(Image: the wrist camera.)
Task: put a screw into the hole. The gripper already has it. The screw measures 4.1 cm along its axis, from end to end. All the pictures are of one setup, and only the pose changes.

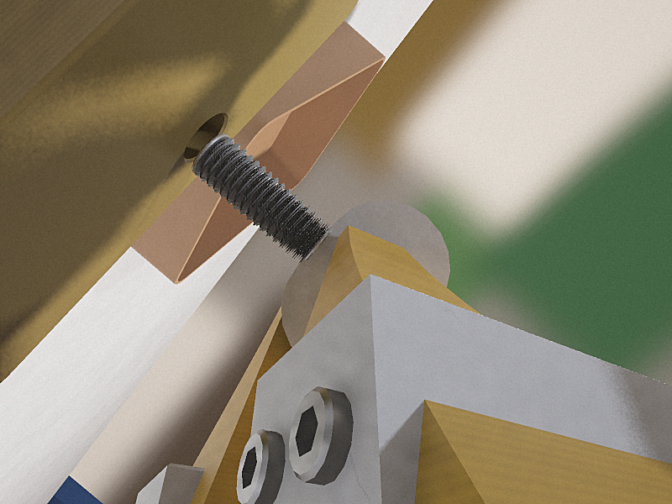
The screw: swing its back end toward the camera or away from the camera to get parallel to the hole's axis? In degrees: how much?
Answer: 0.0°
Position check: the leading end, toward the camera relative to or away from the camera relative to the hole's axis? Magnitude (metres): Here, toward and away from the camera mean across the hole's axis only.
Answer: 0.000 m

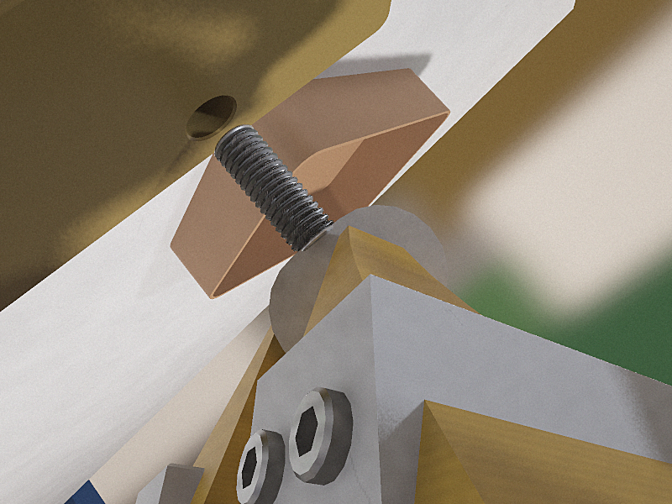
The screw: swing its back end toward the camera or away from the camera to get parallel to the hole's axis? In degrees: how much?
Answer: 0.0°
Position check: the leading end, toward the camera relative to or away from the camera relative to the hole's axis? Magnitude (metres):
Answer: Away, 0.002 m

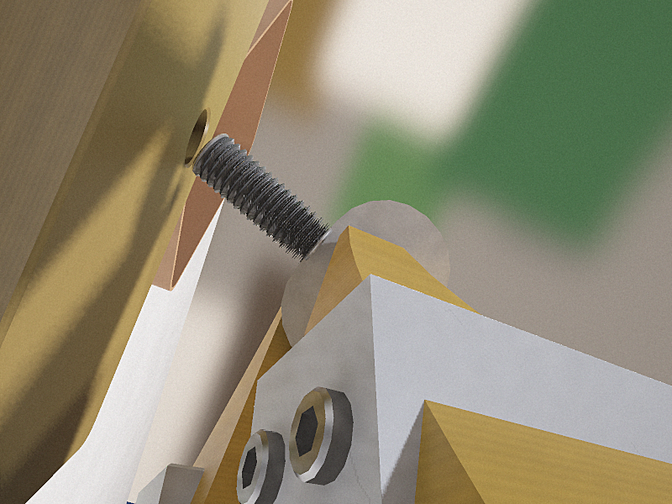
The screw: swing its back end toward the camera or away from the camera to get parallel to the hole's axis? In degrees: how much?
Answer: Away, 8.5°

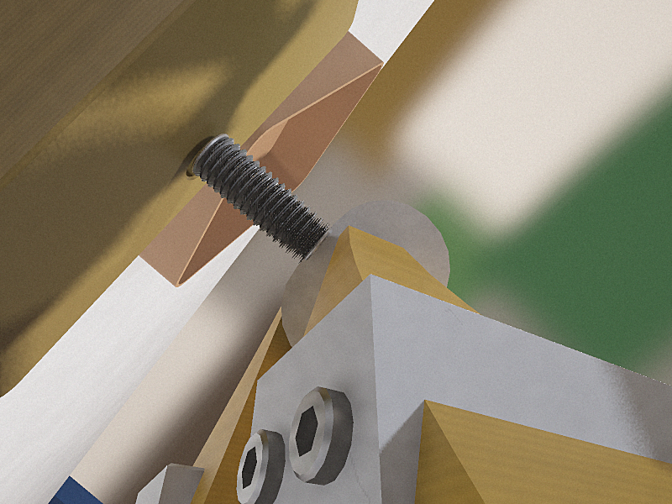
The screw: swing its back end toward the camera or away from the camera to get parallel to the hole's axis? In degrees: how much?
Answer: 0.0°
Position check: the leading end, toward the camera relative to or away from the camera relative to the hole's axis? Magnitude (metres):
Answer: Toward, 0.004 m

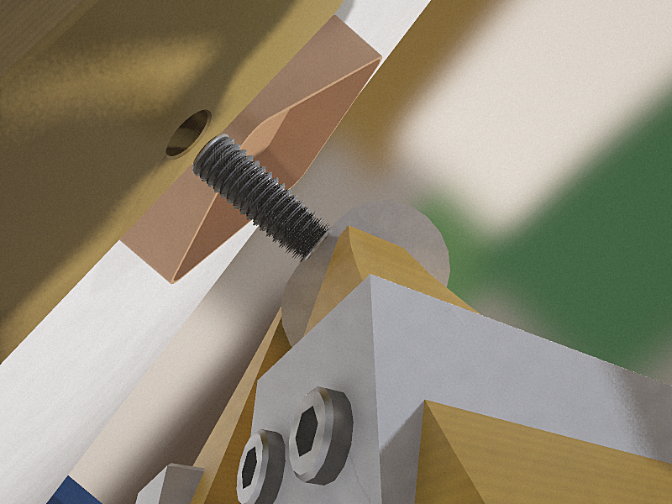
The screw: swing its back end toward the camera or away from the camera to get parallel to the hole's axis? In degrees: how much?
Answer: 0.0°
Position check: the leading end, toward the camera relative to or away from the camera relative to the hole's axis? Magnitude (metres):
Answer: 0.000 m
